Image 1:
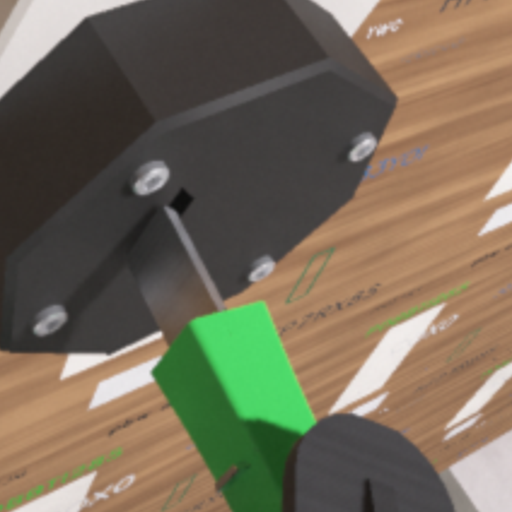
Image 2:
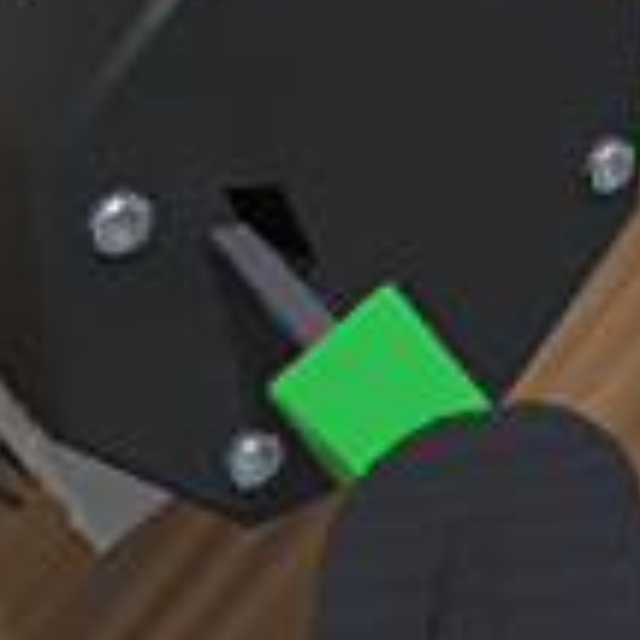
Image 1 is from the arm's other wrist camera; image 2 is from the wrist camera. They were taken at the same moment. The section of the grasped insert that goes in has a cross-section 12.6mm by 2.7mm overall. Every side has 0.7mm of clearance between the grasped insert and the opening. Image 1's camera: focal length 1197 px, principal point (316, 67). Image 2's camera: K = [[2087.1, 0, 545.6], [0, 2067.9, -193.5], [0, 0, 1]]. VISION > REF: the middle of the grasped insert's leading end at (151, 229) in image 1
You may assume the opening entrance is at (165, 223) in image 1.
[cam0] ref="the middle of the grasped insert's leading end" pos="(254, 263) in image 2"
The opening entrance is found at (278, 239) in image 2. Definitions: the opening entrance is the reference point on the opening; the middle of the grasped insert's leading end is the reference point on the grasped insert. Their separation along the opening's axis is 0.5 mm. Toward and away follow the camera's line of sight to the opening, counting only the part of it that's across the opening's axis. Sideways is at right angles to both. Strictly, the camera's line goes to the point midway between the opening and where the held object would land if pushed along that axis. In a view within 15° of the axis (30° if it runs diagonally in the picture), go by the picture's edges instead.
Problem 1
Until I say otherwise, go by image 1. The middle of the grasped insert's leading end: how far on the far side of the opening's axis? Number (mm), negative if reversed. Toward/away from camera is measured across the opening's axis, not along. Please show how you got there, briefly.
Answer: Image 1: tip at (151, 229), opening at (165, 223)
Image 2: tip at (254, 263), opening at (278, 239)
Let g be the gap along the axis, d the offset away from image 1's camera, and s the offset to the right in image 1
s ≈ -1.9 mm
In image 1 it looks -0.3 mm out along the axis: 0.92 g + 0.4 d = -0.3
In image 2 it looks 2.6 mm across the axis (down is positive): -0.49 d - 0.87 s = 2.6
Solving: g = 0.5 mm, d = -1.9 mm
Answer: -1.9
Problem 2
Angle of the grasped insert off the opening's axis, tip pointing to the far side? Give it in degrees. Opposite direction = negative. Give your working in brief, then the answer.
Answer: If it were straight, the grasped insert would be seen about 66° from end-on
It's seen about 66° from end-on
Its back end leans 66 - 66 = 0°
Answer: 0
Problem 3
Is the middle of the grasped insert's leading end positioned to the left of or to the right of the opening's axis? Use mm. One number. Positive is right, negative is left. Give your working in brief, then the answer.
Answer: Tip at (151, 229), opening at (165, 223)
Gap along the axis ≈ 0.5 mm
Pushed straight in, it lands at (149, 226)
Its miss has a component of 15.2 px left
Scale that way ≈ 7.81 px/mm
Offset = 15.2 / 7.81 = 1.9 mm
Answer: -1.9
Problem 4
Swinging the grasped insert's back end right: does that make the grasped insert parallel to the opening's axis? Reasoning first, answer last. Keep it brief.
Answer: Tip at (151, 229)
30 mm back along its center line: (258, 436)
If it were straight, that would be at (274, 426)
The difference has a component of 19.5 px left
At about 8.64 px/mm, that's 19.5 / 8.64 = 2.3 mm
Its back end leans asin(2.3 / 30) = 4° that way, so its tip points right
Answer: Yes
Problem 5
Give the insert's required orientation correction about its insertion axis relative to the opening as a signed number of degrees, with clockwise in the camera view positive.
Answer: 7°
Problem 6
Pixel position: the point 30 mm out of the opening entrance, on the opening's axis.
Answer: (288, 416)
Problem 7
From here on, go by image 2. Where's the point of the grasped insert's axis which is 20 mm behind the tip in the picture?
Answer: (388, 410)
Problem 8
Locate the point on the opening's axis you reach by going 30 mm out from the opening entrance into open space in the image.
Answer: (503, 435)
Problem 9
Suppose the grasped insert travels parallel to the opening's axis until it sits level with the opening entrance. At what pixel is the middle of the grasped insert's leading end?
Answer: (251, 260)
